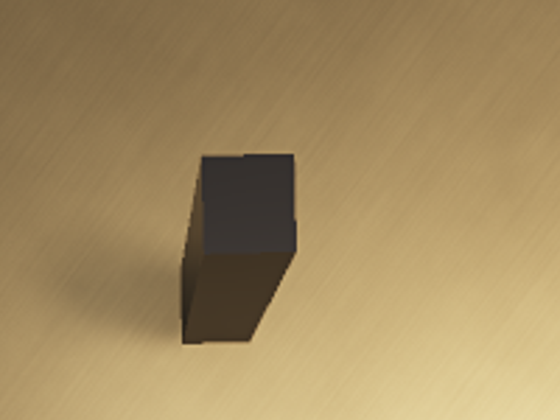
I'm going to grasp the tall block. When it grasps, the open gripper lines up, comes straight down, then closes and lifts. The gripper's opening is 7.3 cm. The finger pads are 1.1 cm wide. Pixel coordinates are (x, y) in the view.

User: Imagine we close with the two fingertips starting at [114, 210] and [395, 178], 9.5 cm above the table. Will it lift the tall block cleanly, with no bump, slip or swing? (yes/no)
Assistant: no
